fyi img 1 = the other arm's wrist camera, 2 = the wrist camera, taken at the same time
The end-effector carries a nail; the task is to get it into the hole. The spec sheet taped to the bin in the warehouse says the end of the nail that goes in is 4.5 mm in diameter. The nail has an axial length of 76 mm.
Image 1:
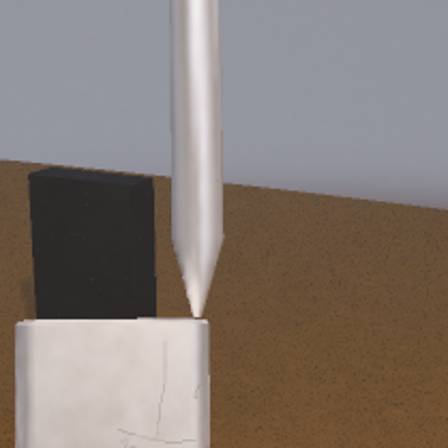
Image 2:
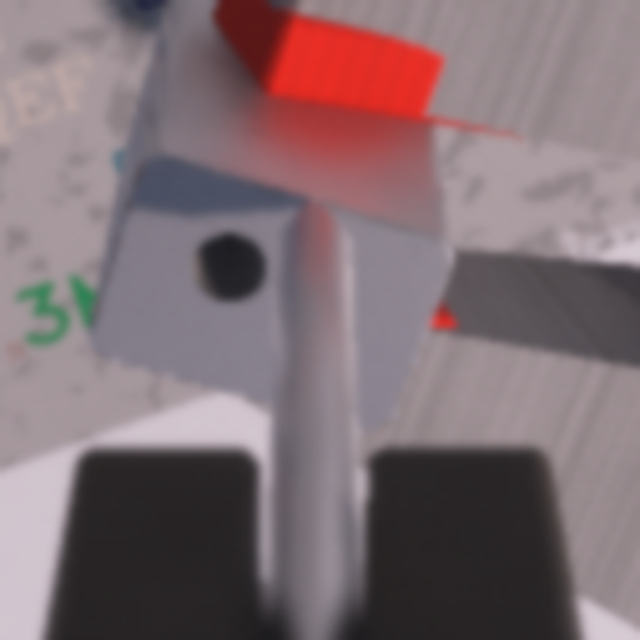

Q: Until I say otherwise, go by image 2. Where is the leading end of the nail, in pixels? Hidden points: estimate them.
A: (314, 204)
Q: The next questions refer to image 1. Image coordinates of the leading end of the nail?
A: (197, 317)
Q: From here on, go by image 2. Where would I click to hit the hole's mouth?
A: (229, 268)
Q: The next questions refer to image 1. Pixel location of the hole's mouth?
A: (127, 319)
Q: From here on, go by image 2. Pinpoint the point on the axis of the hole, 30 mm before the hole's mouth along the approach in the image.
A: (212, 495)
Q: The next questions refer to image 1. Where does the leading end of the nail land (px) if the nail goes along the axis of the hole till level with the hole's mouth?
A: (197, 318)
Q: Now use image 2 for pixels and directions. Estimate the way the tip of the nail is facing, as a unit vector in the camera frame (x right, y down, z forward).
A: [0.00, -0.48, 0.88]
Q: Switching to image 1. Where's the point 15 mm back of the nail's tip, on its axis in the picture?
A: (196, 145)
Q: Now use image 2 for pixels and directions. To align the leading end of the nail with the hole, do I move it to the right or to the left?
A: left
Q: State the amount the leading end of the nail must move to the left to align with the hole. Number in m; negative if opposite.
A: 0.0053
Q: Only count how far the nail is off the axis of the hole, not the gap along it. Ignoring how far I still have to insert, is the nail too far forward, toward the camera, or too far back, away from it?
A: It's too far forward.
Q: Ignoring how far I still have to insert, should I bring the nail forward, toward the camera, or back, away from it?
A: I should bring it back.
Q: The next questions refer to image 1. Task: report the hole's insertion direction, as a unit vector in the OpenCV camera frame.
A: [0.01, 1.00, -0.03]
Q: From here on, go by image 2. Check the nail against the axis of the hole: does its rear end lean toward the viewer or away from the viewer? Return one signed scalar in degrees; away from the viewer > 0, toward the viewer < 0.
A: -1
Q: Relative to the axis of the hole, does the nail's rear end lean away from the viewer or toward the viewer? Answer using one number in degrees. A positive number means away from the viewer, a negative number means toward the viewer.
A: -1
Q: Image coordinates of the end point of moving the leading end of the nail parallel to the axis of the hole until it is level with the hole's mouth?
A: (314, 203)
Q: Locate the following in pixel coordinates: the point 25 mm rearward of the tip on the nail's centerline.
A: (313, 375)
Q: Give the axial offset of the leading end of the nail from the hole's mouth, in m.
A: 0.0002
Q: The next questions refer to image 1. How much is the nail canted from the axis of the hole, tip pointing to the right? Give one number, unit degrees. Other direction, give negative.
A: -1
